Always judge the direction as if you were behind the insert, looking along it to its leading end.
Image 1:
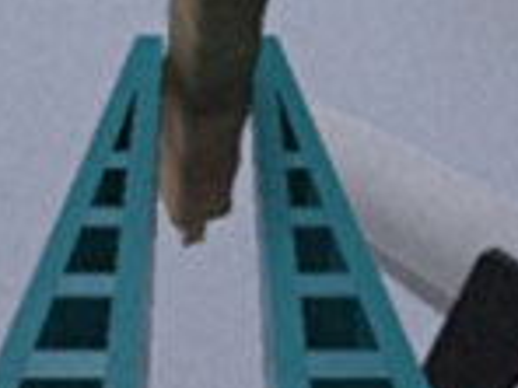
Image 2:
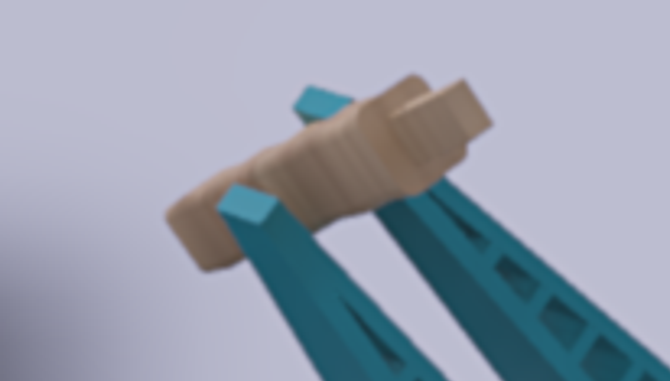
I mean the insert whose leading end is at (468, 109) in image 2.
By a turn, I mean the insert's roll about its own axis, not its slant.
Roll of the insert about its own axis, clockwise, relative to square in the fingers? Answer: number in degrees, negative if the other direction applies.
-18
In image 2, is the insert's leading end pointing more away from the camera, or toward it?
Toward
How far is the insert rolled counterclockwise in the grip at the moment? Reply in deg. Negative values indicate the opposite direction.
18
